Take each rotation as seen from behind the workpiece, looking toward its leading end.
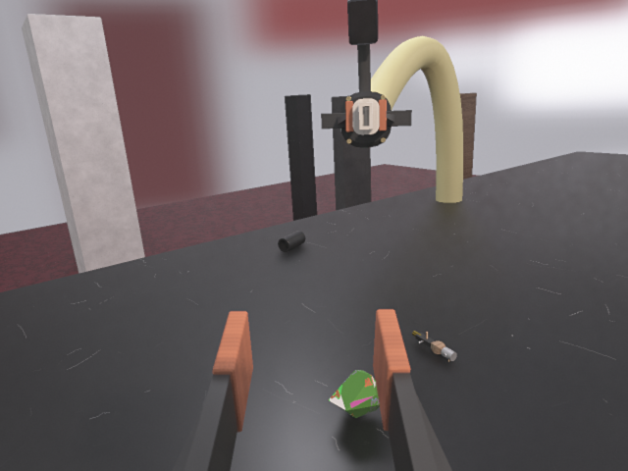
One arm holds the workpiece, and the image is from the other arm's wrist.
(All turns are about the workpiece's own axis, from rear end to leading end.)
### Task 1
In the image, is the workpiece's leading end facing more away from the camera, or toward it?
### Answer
Toward
